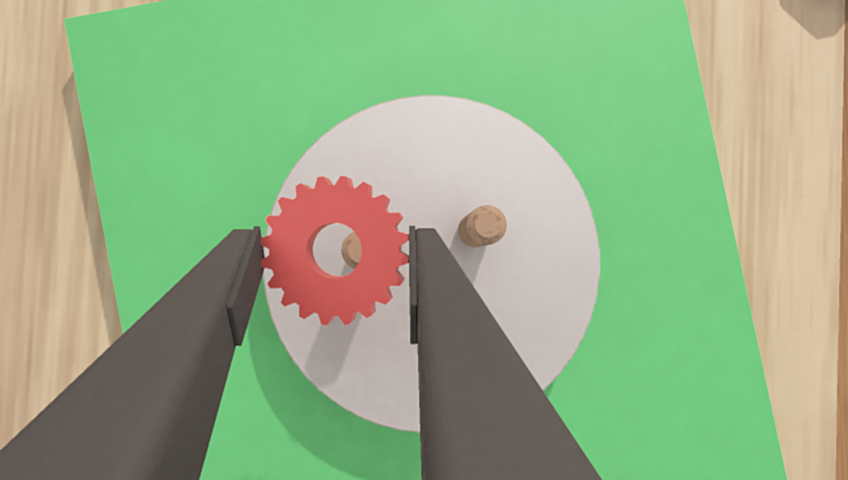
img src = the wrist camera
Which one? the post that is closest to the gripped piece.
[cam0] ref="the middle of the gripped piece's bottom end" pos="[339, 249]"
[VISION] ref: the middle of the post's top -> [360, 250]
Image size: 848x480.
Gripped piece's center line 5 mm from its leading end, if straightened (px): [337, 249]
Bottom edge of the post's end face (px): [360, 262]
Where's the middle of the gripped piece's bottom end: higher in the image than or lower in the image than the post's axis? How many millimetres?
0 mm
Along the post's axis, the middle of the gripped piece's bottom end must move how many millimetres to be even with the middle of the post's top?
Unclear when looking along the axis: roughly 9 to 27 mm. A side view would help.
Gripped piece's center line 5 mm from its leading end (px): [335, 250]
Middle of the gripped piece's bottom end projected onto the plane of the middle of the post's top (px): [348, 251]
